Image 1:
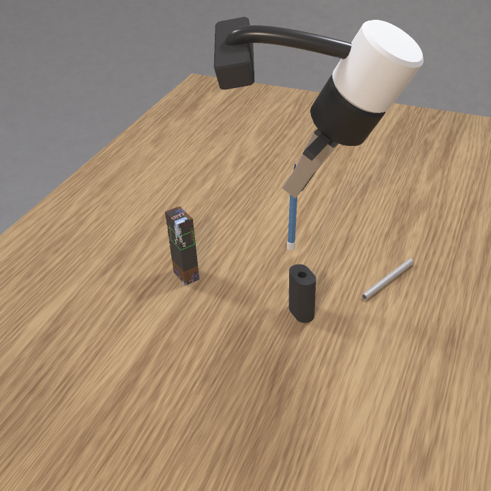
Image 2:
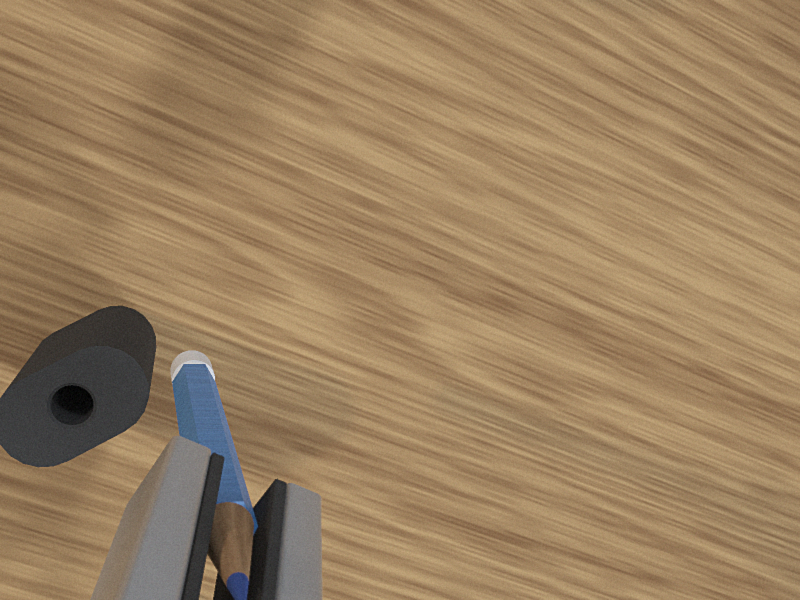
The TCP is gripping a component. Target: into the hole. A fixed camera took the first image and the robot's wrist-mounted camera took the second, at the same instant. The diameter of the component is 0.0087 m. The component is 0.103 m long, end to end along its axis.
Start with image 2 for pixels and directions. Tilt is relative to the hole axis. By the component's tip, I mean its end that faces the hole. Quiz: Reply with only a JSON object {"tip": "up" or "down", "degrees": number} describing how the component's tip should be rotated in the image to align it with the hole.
{"tip": "down", "degrees": 2}
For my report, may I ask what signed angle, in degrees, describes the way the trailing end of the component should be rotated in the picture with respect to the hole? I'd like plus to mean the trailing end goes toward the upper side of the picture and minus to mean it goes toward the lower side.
+2°
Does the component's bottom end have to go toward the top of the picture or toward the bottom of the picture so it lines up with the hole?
Down
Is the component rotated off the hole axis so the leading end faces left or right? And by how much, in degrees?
Left, 3°
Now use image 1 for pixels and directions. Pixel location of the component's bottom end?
[290, 248]
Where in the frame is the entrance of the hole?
[302, 274]
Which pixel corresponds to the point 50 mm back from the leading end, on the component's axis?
[292, 209]
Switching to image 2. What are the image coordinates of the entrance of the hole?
[71, 406]
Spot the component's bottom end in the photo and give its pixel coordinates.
[191, 368]
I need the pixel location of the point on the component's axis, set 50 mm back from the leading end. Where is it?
[208, 447]
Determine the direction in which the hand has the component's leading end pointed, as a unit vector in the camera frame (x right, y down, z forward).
[-0.26, -0.19, 0.95]
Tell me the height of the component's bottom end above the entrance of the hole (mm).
14 mm
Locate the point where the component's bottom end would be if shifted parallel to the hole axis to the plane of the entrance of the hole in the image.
[190, 355]
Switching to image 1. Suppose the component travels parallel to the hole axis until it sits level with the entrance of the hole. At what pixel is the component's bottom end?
[290, 258]
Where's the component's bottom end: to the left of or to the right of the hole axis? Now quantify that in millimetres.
Left, 12 mm
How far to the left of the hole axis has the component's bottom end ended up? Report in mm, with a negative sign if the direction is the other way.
+12
